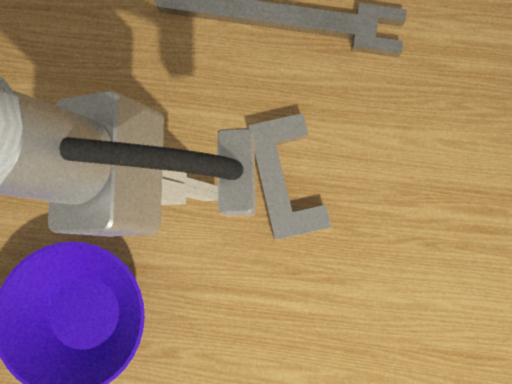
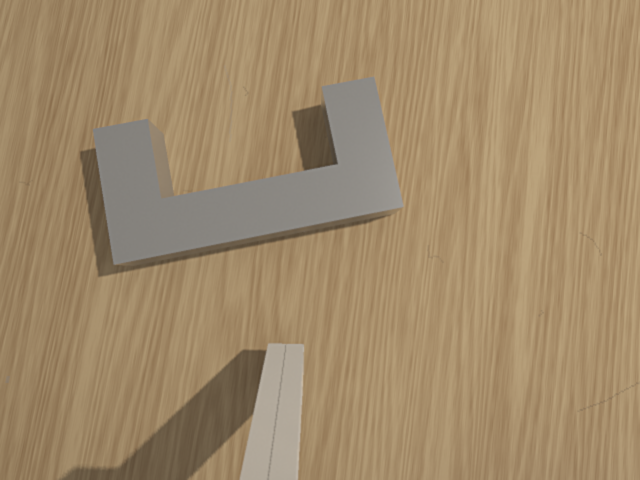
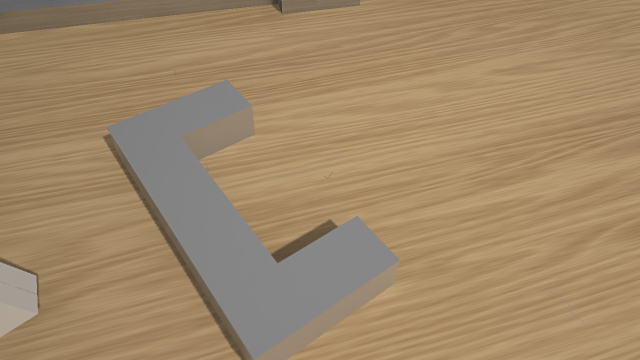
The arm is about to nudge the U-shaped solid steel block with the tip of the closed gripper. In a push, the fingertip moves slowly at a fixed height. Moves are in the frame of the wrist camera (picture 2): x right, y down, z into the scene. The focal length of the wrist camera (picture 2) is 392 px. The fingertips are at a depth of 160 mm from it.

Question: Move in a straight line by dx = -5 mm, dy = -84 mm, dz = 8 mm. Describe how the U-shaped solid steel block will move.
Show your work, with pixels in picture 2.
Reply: The push goes from (286, 360) to (277, 158).
In picture 2, it goes mostly up.
The center of mass is at (254, 188).
The push's line passes right of the center of mass.
Pushing up, right of the center of mass, turns it counterclockwise.
Answer: It slides, and turns counterclockwise by about 20° (seen from above).
